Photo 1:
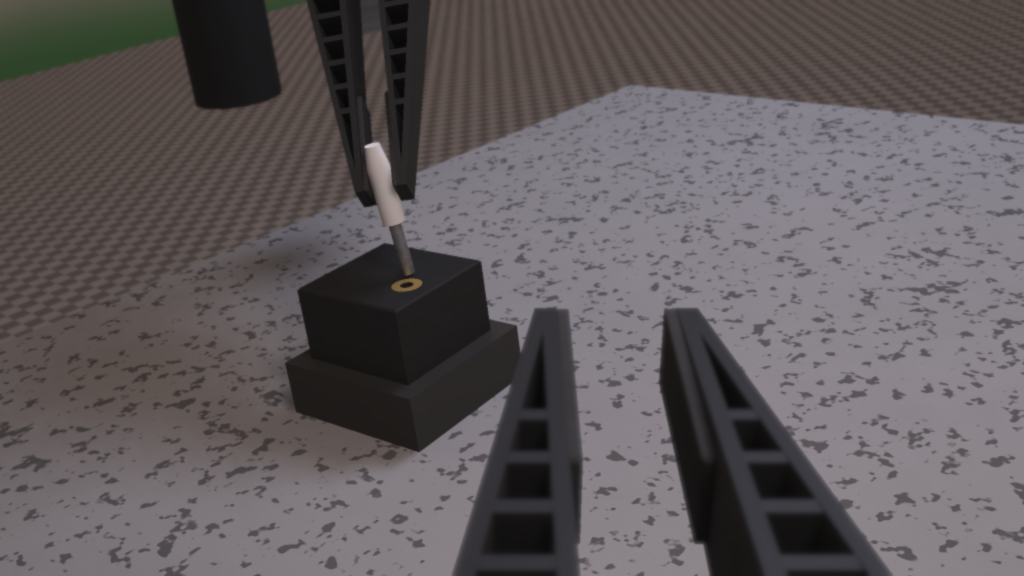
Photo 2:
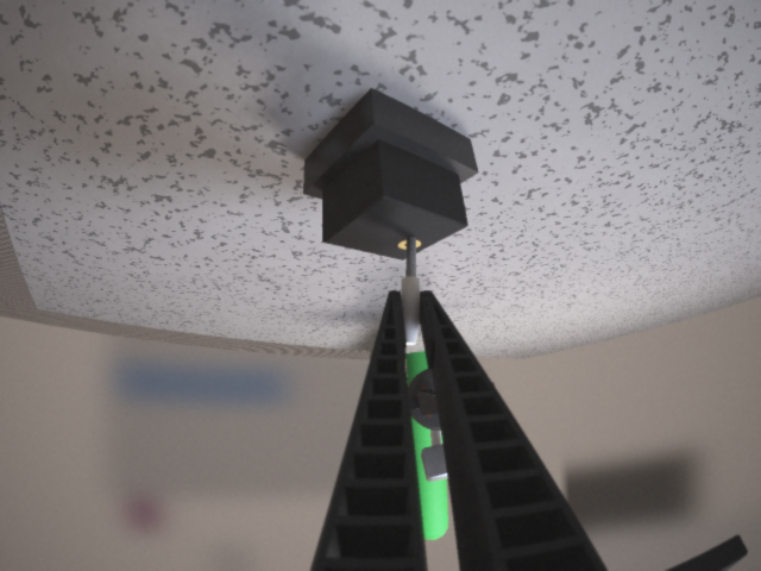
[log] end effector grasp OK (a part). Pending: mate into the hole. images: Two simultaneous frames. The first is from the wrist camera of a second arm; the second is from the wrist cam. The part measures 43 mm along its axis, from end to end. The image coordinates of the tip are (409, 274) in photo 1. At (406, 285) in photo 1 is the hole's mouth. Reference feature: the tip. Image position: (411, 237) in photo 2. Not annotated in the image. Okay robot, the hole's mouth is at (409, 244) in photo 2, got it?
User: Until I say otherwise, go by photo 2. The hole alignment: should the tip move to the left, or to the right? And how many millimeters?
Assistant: Left, 1.0 mm

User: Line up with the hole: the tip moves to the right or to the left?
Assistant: Left

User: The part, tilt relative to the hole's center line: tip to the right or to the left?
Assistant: Right

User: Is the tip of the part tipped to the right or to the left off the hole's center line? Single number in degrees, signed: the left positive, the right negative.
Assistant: -6.1

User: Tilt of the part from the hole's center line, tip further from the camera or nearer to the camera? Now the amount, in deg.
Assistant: Further, 1.5°

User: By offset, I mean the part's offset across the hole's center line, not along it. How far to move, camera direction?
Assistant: 7.5 mm away from the camera.

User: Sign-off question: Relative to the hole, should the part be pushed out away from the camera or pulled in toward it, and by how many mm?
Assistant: Out away from the camera, 7.5 mm
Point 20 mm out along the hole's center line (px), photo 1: (396, 224)
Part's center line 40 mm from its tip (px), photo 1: (374, 154)
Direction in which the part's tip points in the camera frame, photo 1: [0.23, 0.90, 0.38]
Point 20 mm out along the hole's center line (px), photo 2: (414, 289)
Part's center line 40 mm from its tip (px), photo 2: (409, 335)
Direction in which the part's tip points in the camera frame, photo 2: [0.05, -0.94, 0.33]
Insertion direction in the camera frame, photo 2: [-0.06, -0.95, 0.32]
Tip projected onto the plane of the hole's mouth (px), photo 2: (411, 236)
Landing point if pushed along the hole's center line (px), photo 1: (409, 275)

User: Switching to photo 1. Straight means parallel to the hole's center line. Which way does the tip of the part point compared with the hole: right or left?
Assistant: Right

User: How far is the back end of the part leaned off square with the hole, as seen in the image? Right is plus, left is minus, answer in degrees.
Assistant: -6.1°
